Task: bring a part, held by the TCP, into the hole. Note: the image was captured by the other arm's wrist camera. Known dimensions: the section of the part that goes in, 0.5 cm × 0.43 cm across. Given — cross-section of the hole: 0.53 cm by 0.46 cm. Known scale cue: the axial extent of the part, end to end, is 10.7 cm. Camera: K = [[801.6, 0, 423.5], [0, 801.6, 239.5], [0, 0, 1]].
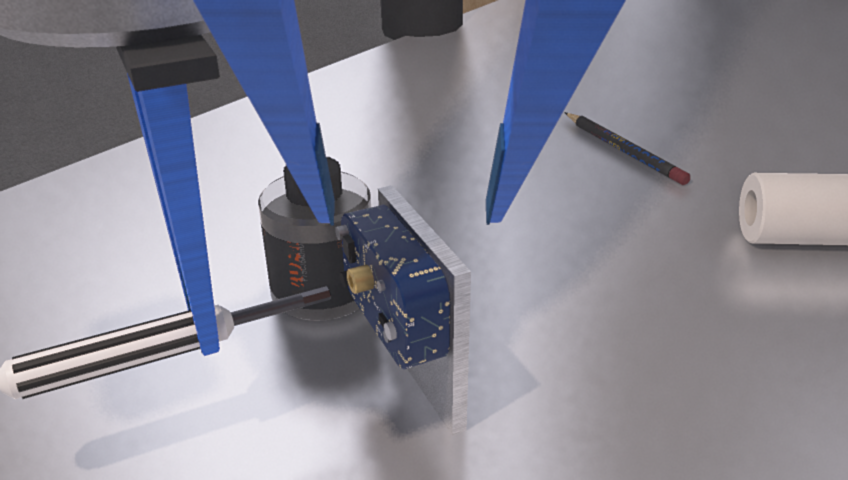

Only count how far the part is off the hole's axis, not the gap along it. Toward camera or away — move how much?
8.1 mm toward the camera.

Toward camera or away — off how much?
8.1 mm away from the camera.

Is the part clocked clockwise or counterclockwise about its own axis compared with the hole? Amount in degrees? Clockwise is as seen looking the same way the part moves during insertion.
Hard to tell from this view: probably between 10 degrees clockwise and 24 degrees counterclockwise. I'd look again from closer, or from another side.
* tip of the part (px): (329, 292)
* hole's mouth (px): (351, 281)
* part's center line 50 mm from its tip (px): (187, 331)
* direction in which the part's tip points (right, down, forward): [0.90, -0.24, 0.36]
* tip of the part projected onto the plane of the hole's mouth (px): (346, 287)
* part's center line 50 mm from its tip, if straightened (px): (187, 331)
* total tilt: 0 degrees
